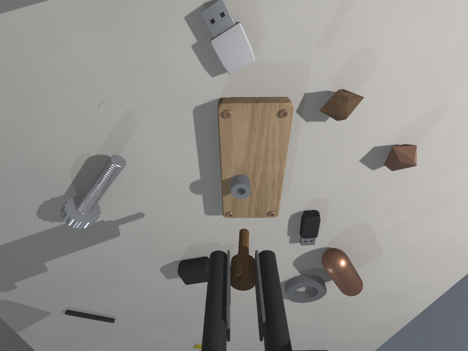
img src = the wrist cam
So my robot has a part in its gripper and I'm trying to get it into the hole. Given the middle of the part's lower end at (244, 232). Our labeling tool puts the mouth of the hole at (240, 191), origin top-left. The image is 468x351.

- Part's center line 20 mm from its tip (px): (243, 262)
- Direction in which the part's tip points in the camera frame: [0.06, -0.54, 0.84]
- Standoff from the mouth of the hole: 29.3 mm
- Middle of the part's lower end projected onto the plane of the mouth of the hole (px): (242, 196)

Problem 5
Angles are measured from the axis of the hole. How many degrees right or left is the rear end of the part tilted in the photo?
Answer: 4° left.

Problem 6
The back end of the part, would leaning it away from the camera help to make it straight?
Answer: Yes

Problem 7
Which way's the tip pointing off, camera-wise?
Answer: Away from the camera.

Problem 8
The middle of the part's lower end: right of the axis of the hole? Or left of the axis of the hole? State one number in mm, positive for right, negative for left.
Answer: 0.8

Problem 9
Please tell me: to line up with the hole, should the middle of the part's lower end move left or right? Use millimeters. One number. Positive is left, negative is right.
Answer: 0.8

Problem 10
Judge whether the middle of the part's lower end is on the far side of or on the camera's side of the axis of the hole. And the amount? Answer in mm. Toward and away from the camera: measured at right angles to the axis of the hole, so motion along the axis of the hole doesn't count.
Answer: 4.3 mm to the far side

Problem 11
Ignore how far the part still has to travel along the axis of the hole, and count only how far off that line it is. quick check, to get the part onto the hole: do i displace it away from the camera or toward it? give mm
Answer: toward the camera, 4.3 mm
